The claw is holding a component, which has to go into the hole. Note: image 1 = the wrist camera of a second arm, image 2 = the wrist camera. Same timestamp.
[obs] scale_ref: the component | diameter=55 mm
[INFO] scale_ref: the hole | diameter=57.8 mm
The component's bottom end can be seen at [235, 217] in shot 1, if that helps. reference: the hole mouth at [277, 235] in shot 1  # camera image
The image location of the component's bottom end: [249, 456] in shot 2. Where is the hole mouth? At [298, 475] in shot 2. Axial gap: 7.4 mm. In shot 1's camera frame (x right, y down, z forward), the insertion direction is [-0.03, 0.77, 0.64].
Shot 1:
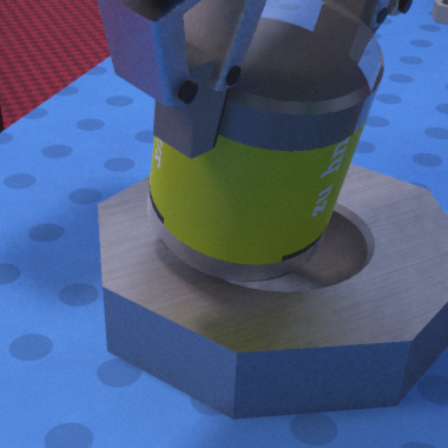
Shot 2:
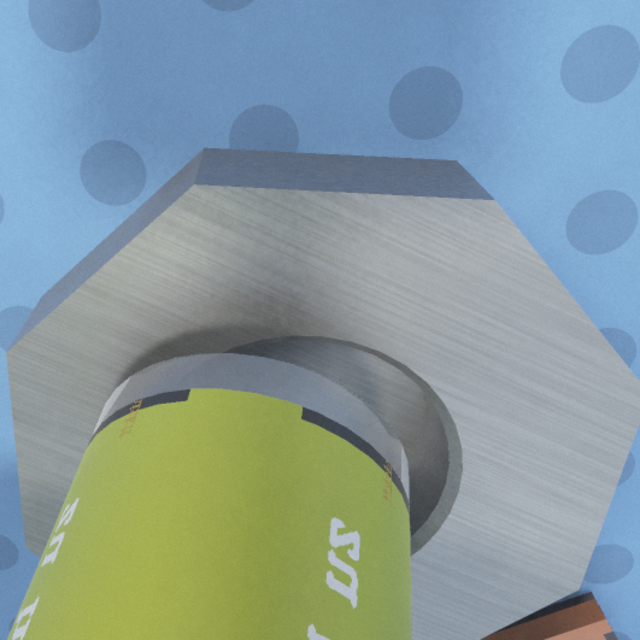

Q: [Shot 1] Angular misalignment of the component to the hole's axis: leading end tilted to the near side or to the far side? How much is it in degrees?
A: far side, 14 degrees

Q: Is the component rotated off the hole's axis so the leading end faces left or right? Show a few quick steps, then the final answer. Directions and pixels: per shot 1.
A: Leading end at [235, 217]
50 mm back along its center line: [267, 81]
If it were straight, that would be at [243, 55]
The difference has a component of 26.5 px right
At about 3.78 px/mm, that's 26.5 / 3.78 = 7.0 mm
Its rear end leans asin(7.0 / 50) = 8° that way, so its leading end points left
=> left

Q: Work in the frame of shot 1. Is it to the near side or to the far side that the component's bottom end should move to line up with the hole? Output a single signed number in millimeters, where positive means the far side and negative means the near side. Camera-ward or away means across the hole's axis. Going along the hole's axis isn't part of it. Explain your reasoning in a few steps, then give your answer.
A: Shot 1: leading end at [235, 217], hole at [277, 235]
Shot 2: leading end at [249, 456], hole at [298, 475]
Let g be the gap along the axis, d the offset away from shot 1's camera, and s the offset to the right in shot 1
s ≈ -13.4 mm
In shot 1 it looks 4.4 mm out along the axis: 0.86 g + 0.52 d + 0.02 s = 4.4
In shot 2 it looks -8.4 mm across the axis (right is positive): 0.91 d + 0.41 s = -8.4
Solving: g = 7.4 mm, d = -3.2 mm
=> +3.2
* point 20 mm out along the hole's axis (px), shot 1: [282, 178]
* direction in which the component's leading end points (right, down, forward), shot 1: [-0.15, 0.57, 0.81]
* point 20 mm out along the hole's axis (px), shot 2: [304, 553]
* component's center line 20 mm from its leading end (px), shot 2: [229, 557]
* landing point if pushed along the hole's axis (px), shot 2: [250, 431]
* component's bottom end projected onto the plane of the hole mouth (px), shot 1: [234, 237]

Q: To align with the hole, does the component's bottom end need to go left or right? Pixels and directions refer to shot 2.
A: right

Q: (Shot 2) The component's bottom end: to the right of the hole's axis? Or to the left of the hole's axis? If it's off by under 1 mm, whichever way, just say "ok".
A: left
